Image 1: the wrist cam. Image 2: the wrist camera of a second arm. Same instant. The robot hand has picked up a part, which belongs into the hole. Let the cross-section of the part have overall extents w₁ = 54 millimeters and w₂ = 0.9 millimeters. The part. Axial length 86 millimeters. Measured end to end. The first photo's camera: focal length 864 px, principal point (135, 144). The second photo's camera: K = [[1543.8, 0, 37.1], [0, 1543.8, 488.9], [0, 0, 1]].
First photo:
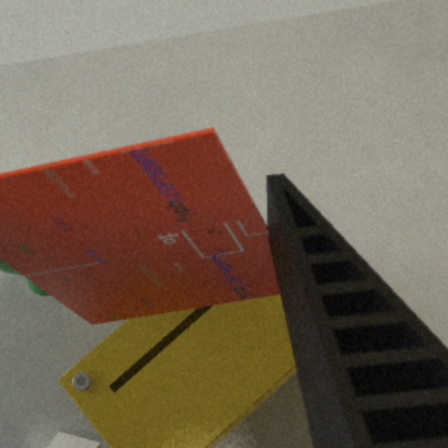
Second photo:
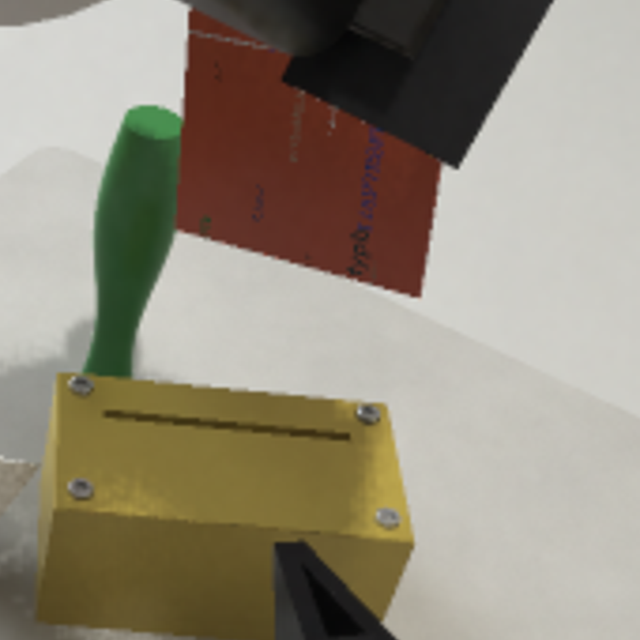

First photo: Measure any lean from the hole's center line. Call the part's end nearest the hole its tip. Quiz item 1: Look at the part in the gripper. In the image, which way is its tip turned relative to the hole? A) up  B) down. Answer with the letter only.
B
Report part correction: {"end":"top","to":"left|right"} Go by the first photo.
{"end":"top","to":"right"}
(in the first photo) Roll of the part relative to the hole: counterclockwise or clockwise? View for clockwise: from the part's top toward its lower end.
Clockwise
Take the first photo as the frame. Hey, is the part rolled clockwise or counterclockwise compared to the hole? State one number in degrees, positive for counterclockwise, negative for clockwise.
-35
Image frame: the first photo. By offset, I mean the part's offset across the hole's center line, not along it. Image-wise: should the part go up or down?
Up
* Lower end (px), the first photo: (193, 307)
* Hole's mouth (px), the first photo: (181, 328)
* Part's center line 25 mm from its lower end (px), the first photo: (163, 276)
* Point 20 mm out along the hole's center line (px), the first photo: (177, 316)
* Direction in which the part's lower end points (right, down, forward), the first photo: [0.32, 0.44, 0.84]
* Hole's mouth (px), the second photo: (228, 425)
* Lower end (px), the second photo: (292, 262)
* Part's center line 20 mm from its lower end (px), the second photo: (303, 165)
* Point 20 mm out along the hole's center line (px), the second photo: (246, 357)
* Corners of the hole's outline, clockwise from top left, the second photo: (104, 409), (350, 433), (351, 441), (104, 417)
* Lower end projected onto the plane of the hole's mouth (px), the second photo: (241, 445)
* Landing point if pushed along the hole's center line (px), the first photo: (200, 337)
